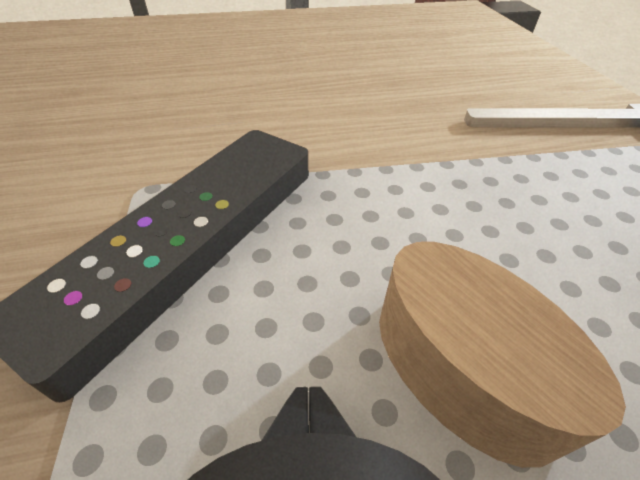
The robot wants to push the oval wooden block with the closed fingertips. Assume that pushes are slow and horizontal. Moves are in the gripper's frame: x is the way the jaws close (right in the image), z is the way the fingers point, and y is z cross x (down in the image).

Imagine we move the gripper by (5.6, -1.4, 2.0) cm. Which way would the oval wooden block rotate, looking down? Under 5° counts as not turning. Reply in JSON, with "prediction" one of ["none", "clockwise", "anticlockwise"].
{"prediction": "clockwise"}

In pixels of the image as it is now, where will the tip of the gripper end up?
(433, 333)

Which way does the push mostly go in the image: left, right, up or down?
right

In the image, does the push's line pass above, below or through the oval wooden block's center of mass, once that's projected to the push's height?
Above it
